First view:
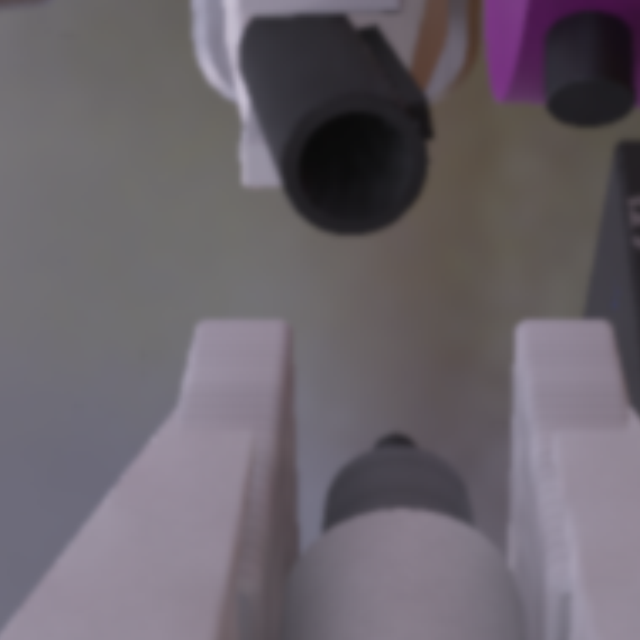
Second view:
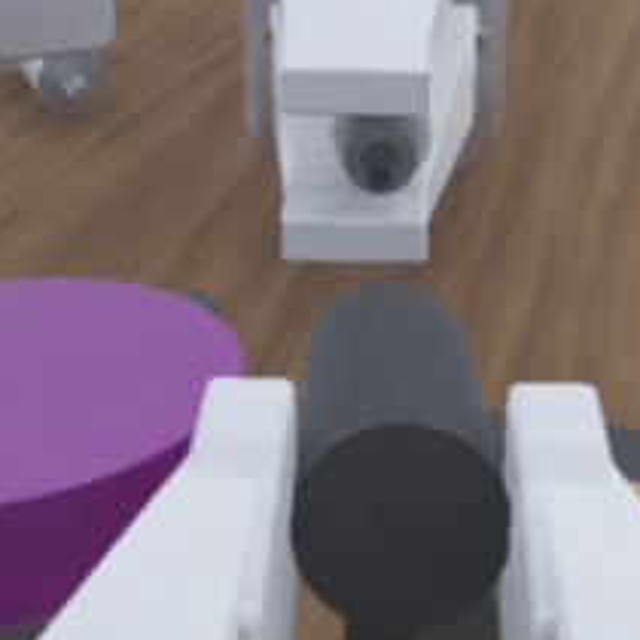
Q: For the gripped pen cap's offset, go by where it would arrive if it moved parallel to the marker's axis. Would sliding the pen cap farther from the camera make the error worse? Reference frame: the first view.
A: Yes
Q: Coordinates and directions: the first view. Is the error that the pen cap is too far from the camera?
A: Yes
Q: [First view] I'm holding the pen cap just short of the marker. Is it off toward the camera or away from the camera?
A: It's off away from the camera.
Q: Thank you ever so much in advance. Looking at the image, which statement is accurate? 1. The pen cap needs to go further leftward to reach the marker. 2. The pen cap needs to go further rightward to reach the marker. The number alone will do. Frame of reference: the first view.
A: 2
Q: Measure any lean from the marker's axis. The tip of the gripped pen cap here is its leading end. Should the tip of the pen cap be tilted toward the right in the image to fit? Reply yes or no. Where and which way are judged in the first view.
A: no
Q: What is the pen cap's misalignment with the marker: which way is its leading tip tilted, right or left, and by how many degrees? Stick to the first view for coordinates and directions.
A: Right, 9.5 degrees
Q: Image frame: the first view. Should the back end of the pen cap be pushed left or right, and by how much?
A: Right, 9.5°
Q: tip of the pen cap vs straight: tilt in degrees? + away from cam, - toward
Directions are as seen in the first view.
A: -2.2°
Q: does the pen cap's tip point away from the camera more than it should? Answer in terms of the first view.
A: no
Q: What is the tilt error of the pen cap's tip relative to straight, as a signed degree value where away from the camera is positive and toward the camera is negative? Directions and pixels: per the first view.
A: -2.2°
